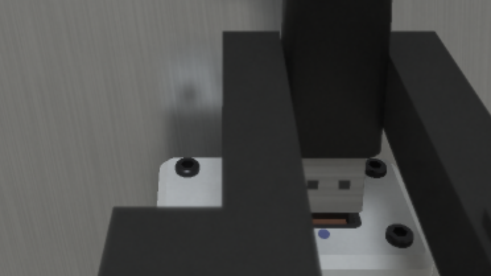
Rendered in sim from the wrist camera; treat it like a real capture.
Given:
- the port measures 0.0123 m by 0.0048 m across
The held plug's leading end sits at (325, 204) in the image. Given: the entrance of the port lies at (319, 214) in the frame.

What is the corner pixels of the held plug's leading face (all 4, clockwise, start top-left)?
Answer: (289, 196), (357, 196), (362, 213), (291, 213)
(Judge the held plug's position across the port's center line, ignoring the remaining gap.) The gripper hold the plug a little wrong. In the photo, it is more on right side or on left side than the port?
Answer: Right side
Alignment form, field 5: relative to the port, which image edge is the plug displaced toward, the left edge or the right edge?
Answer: Right edge
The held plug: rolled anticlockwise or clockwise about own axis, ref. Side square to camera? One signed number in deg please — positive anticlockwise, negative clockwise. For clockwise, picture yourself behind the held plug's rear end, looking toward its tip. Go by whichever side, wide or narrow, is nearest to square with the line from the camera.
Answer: +9
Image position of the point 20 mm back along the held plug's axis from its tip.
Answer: (330, 101)
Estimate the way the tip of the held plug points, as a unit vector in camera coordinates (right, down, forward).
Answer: [0.00, 0.94, 0.33]
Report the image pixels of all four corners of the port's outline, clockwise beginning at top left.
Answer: (283, 205), (350, 205), (355, 223), (286, 223)
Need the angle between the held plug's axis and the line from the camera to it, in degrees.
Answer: 54°
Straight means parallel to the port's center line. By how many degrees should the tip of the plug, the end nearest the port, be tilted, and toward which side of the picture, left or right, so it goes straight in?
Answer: 2° to the left
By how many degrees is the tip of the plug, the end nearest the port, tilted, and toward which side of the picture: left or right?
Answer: 2° to the right
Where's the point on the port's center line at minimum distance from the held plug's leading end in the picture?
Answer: (321, 189)
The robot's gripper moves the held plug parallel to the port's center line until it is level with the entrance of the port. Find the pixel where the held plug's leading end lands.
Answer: (322, 230)
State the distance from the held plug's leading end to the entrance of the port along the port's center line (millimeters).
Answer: 5.6 mm
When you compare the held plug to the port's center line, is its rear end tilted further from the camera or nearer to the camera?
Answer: further
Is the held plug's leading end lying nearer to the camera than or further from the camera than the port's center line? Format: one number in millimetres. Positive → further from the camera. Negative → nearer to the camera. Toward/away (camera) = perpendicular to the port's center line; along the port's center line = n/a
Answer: -4.1
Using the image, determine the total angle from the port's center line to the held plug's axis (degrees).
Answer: 3°
